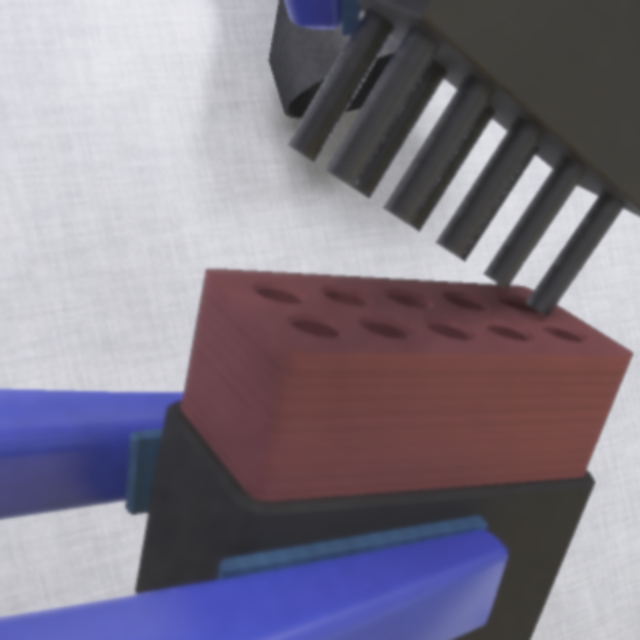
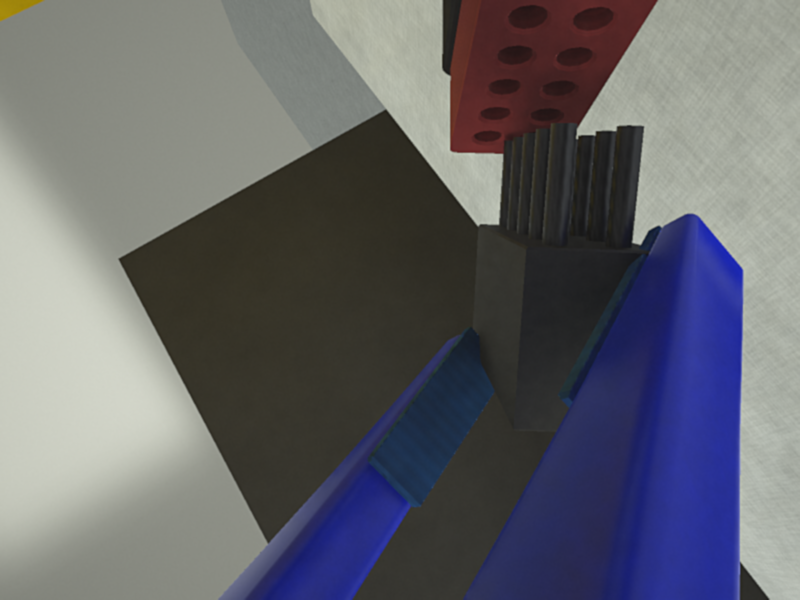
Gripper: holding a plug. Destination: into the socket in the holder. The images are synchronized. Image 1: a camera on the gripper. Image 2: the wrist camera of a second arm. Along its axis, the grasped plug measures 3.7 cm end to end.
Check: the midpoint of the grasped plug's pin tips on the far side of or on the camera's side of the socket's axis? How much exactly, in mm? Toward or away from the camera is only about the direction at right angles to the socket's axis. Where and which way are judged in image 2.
1.5 mm to the far side

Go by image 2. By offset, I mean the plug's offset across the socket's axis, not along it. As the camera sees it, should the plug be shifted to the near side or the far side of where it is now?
the near side

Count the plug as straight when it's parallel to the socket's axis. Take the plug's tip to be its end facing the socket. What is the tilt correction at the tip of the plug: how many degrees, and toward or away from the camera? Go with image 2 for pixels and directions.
21.2° away from the camera

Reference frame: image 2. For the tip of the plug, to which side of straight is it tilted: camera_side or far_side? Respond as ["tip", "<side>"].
["tip", "camera_side"]

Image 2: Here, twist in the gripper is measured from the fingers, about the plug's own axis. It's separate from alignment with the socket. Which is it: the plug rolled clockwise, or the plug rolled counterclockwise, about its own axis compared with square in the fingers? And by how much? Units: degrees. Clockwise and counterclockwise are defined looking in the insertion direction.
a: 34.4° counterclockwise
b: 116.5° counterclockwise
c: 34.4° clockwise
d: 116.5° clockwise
a

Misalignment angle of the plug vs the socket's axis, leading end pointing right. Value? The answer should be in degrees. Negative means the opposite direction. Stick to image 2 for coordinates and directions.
5.8
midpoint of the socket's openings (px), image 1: [428, 313]
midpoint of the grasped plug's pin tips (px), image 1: [427, 237]
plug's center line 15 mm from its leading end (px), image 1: [509, 109]
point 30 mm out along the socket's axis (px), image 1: [518, 8]
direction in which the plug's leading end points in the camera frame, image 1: [-0.53, 0.81, 0.25]
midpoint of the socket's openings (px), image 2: [531, 90]
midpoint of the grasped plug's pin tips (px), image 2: [561, 134]
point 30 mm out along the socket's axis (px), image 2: [536, 290]
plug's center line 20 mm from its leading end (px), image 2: [551, 271]
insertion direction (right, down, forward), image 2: [0.02, -0.98, 0.19]
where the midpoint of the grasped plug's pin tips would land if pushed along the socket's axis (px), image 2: [560, 92]
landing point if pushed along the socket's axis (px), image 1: [410, 297]

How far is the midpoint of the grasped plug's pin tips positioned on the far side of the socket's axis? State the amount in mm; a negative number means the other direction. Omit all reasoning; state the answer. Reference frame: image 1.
3.7

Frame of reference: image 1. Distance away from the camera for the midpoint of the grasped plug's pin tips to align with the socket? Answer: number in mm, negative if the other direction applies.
-3.7
